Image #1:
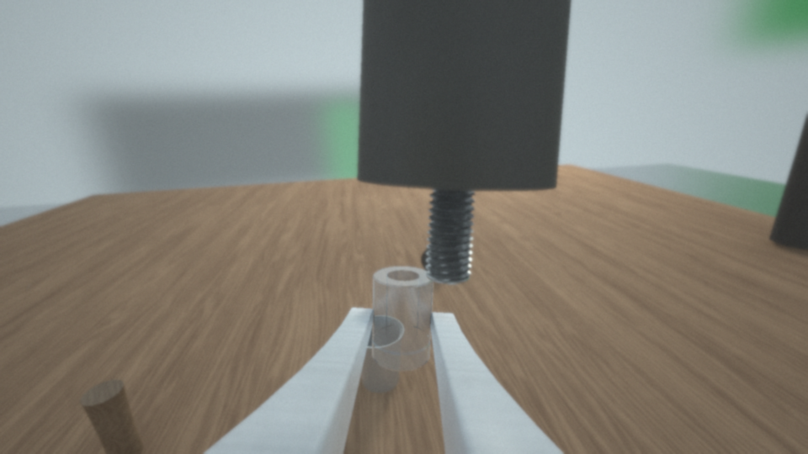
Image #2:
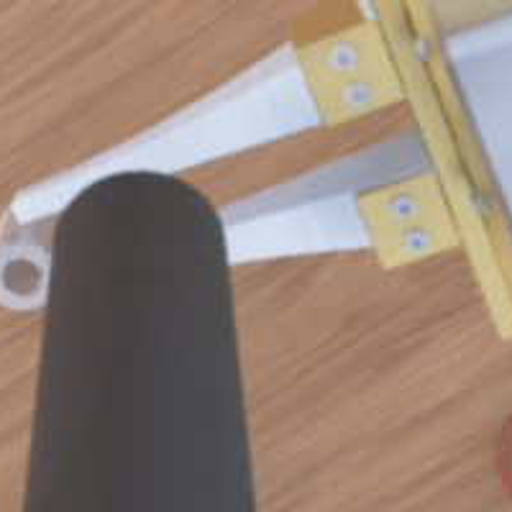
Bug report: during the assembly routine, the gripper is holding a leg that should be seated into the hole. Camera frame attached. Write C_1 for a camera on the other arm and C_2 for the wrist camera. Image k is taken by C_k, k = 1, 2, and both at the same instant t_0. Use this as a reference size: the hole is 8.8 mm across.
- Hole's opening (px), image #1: (403, 275)
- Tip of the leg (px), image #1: (447, 277)
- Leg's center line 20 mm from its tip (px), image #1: (454, 162)
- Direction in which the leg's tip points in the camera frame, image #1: [-0.03, 0.98, 0.19]
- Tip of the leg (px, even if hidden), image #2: (139, 212)
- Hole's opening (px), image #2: (22, 277)
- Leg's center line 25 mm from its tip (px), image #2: (139, 271)
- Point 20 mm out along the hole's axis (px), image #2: (11, 325)
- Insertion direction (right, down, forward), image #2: [0.00, -0.30, 0.95]
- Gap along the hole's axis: 0.011 m
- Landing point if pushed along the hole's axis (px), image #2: (139, 191)
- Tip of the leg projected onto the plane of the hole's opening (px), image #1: (444, 333)
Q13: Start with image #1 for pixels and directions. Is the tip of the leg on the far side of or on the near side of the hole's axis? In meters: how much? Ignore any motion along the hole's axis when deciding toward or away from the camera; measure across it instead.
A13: Near side, 0.031 m
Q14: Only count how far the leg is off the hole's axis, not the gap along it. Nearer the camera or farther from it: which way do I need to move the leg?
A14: Farther from it.
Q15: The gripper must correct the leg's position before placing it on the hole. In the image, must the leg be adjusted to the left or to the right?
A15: To the left
